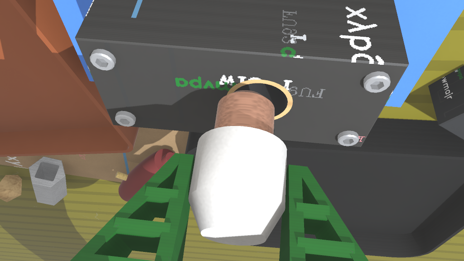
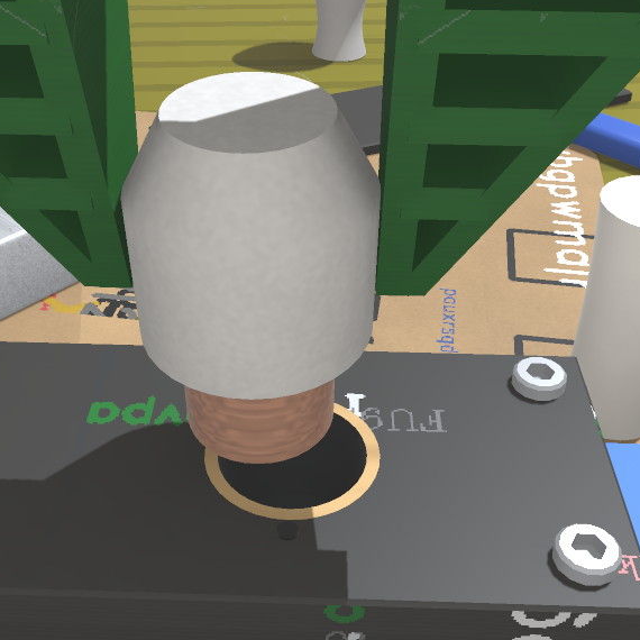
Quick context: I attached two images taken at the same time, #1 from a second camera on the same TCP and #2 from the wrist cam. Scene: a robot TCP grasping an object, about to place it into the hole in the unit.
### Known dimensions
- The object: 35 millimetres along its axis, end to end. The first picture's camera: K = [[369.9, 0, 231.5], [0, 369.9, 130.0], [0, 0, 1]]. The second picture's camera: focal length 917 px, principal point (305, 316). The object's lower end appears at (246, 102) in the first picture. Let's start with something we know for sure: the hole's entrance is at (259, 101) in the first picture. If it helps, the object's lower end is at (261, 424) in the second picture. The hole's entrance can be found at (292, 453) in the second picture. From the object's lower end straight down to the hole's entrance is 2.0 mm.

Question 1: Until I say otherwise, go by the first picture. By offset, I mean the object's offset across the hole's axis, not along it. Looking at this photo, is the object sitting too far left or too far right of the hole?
It's sitting too far left.
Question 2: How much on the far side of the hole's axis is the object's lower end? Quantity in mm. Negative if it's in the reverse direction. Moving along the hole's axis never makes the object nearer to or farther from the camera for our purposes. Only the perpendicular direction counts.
-2.0
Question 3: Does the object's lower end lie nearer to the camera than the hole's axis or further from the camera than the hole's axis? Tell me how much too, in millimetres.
nearer, 2.0 mm
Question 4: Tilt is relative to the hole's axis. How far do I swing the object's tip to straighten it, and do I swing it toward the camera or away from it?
3°, away from the camera
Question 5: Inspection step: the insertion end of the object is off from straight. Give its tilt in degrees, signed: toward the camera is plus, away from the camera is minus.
3°
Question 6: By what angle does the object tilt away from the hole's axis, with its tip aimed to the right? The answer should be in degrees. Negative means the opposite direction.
0
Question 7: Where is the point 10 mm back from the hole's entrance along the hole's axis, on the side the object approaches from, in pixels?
(256, 132)
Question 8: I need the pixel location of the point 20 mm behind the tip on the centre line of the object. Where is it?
(239, 172)
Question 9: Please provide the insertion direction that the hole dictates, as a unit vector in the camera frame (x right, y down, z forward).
[0.10, -0.82, 0.56]
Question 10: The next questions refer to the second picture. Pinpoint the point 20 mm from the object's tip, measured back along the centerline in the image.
(254, 265)
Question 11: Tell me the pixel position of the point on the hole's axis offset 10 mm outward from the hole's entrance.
(292, 377)
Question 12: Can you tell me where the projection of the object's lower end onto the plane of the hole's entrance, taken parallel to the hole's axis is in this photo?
(261, 438)
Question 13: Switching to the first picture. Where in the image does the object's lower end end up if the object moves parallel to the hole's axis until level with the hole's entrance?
(247, 96)
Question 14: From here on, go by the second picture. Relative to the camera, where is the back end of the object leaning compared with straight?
Toward the camera
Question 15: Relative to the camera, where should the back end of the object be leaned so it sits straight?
Away from the camera
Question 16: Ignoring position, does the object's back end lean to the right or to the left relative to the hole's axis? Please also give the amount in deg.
left, 1 degree
